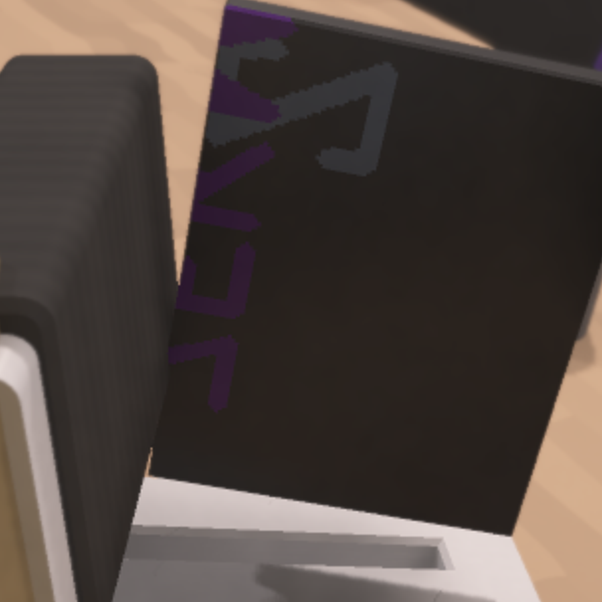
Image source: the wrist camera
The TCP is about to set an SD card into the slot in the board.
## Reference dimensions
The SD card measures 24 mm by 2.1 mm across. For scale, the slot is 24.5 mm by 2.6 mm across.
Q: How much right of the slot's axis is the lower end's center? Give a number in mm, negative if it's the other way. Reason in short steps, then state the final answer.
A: Lower end at (332, 498), slot at (269, 546)
Gap along the axis ≈ 4.4 mm
Pushed straight in, it lands at (319, 551)
Its miss has a component of 50.6 px right
Scale that way ≈ 15.03 px/mm
Offset = 50.6 / 15.03 = 3.4 mm
Final answer: 3.4

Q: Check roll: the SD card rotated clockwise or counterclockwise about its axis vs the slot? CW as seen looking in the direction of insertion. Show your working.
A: Across its lower end, its midline runs from (150, 467) to (509, 528)
Matched to the slot, that would run from (147, 491) to (503, 504)
So it's rolled about 11° clockwise
Final answer: clockwise

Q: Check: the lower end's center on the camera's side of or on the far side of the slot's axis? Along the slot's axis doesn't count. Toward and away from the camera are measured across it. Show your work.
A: Lower end at (332, 498), slot at (269, 546)
Gap along the axis ≈ 4.4 mm
Pushed straight in, it lands at (319, 551)
Its miss has a component of 6.2 px away from the camera
Scale that way ≈ 9.43 px/mm
Offset = 6.2 / 9.43 = 0.7 mm
Final answer: far side

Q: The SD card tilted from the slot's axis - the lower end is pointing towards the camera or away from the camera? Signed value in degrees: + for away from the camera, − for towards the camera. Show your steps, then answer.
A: If it were straight, the SD card would be seen about 55° from end-on
It's seen about 51° from end-on
Its tail end leans 55 - 51 = 4° towards the camera, so its lower end points away from the camera
Final answer: 4
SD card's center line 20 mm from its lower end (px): (397, 233)
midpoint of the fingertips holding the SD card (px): (395, 204)
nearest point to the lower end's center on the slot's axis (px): (280, 493)
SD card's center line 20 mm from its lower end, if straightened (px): (397, 224)
